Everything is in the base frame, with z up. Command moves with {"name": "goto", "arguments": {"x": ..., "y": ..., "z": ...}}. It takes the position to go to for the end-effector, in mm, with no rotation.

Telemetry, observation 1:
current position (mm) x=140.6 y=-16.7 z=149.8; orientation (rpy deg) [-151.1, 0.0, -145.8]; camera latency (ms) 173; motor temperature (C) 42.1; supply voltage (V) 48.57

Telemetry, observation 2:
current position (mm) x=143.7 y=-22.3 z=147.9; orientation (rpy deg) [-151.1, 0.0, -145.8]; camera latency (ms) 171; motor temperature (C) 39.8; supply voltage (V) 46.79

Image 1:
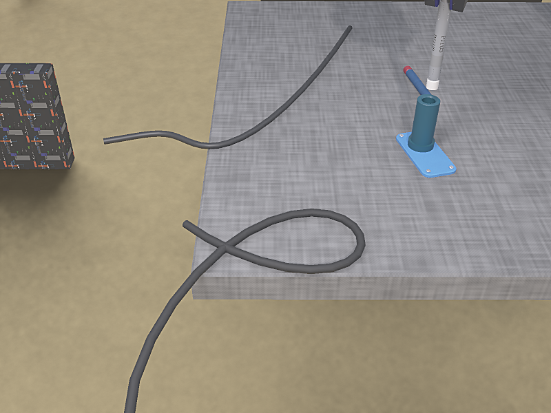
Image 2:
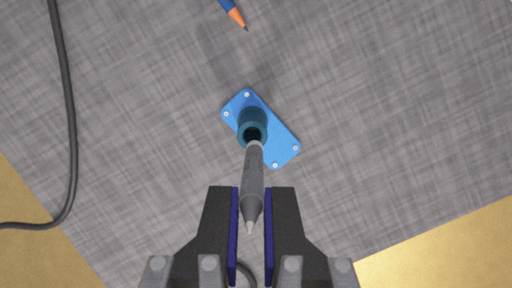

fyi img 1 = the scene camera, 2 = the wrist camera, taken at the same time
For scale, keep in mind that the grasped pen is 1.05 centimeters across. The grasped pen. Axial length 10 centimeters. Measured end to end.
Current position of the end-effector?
x=143.7 y=-22.3 z=147.9
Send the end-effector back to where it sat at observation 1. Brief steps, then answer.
Now at x=143.7 y=-22.3 z=147.9
Move by x=-3.1 y=5.6 z=1.9
x: 143.7 - 3.1 = 140.6
y: -22.3 + 5.6 = -16.7
z: 147.9 + 1.9 = 149.8
=> {"name": "goto", "arguments": {"x": 140.6, "y": -16.7, "z": 149.8}}
